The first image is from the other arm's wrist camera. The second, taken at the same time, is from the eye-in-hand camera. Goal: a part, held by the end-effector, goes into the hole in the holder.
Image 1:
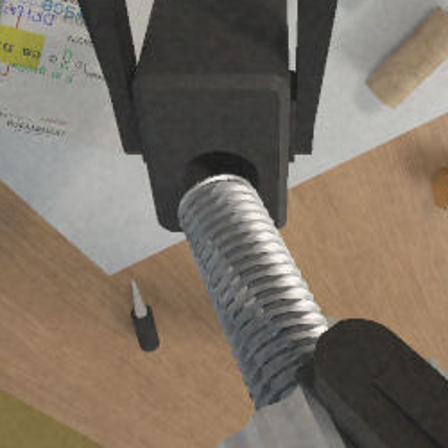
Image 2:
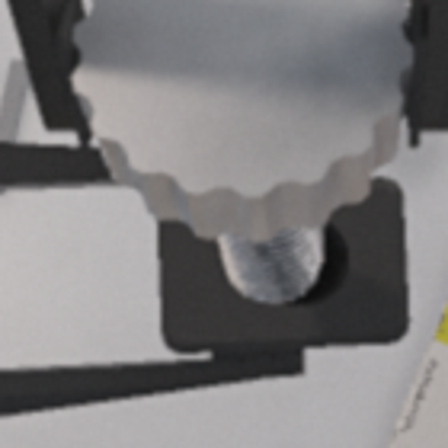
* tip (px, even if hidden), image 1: (216, 203)
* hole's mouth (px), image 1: (221, 180)
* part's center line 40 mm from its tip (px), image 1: (298, 377)
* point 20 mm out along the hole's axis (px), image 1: (215, 254)
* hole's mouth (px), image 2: (302, 259)
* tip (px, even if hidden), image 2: (274, 259)
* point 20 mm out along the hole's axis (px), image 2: (304, 256)
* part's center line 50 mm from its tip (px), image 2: (251, 100)
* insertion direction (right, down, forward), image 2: [-0.06, 0.03, 1.00]
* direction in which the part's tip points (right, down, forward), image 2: [-0.01, 0.39, 0.92]
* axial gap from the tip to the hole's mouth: 11 mm
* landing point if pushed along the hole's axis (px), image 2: (274, 261)
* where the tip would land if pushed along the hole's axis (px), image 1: (219, 163)
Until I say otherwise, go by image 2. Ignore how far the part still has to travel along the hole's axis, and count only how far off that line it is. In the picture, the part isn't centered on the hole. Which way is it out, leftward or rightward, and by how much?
Leftward, 5 mm
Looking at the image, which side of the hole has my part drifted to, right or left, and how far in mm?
Left, 5 mm
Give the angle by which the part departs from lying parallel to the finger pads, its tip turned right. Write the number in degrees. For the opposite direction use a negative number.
0.0
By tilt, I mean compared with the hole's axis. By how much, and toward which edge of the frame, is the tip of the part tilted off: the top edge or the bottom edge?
21.4° toward the bottom edge
